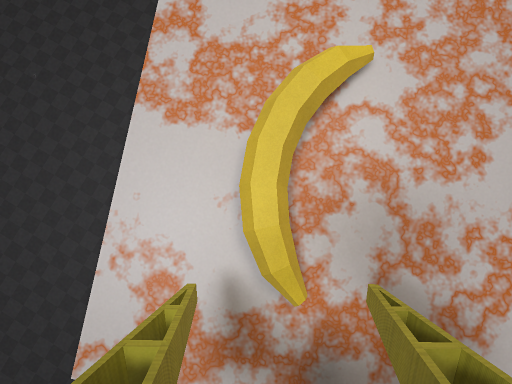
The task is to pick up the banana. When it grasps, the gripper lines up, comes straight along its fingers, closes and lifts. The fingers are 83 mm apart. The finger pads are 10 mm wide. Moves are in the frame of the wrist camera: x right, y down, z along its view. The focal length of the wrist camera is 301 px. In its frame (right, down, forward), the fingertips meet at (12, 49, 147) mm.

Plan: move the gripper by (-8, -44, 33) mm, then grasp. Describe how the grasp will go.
It's held firmly, and lifts cleanly.

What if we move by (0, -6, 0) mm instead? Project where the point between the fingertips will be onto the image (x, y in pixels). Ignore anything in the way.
(281, 280)

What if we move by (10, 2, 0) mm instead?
(301, 297)

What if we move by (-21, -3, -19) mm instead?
(235, 299)

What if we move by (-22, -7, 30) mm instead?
(240, 263)

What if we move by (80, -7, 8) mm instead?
(436, 274)
